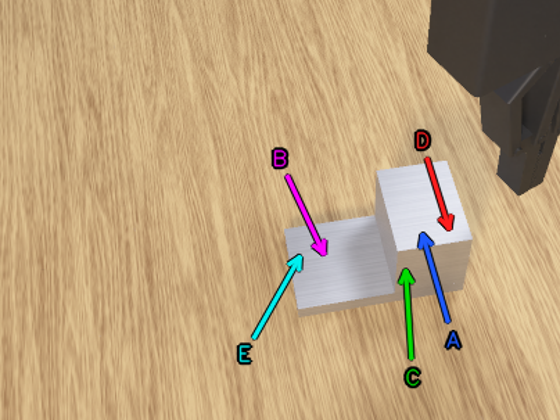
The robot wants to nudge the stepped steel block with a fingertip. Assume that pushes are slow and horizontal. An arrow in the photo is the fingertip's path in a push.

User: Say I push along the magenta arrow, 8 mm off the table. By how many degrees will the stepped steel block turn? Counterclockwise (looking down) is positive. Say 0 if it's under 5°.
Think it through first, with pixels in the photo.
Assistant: The push goes from (287, 176) to (323, 253).
In the photo, it goes mostly down.
The center of mass is at (403, 237). Projected to the push's height, it's at (402, 251).
The push's line passes left of the center of mass.
Pushing down, left of the center of mass, turns it counterclockwise.
Answer: 25
